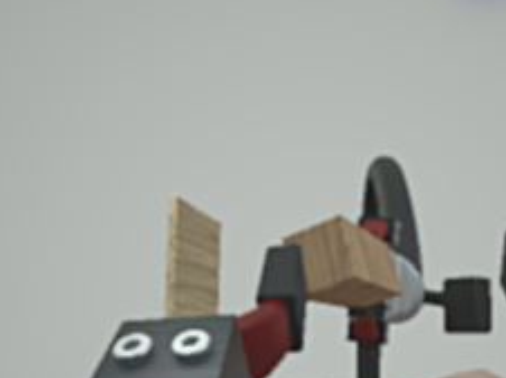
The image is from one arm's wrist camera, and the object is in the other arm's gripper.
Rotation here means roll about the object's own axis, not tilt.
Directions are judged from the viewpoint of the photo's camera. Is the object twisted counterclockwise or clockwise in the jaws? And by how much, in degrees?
Counterclockwise, 23 degrees
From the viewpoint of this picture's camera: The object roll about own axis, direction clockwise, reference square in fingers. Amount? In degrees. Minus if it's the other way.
-23
